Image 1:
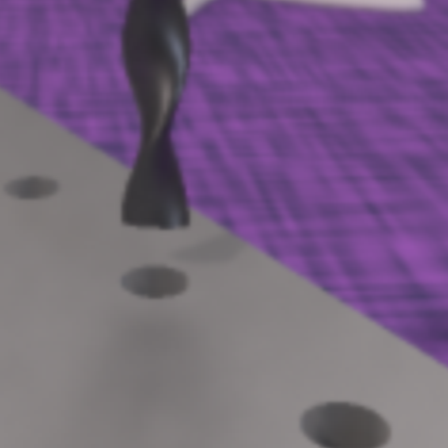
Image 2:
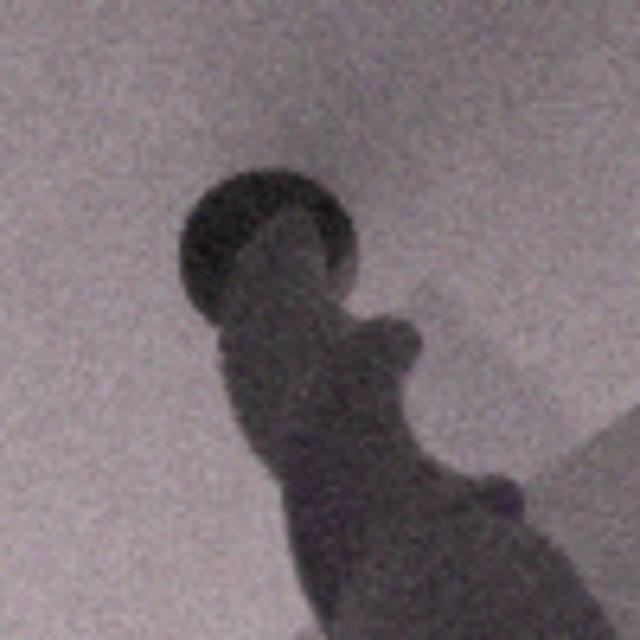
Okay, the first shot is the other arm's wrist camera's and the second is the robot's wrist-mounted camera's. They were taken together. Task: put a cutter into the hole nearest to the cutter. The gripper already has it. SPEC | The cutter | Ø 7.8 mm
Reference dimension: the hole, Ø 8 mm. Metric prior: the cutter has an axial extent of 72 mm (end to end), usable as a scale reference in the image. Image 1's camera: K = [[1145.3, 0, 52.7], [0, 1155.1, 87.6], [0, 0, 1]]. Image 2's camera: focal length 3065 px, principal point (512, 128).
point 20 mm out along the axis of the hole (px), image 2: (270, 381)
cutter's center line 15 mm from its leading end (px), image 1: (155, 93)
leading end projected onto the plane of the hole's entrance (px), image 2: (284, 256)
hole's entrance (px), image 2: (268, 257)
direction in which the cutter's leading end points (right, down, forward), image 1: [0.01, 0.98, 0.18]
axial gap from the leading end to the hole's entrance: 6.8 mm
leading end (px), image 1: (154, 224)
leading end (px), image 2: (285, 294)
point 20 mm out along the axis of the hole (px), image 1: (154, 115)
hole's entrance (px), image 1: (155, 281)
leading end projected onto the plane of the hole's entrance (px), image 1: (155, 278)
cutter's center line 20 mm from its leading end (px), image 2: (357, 433)
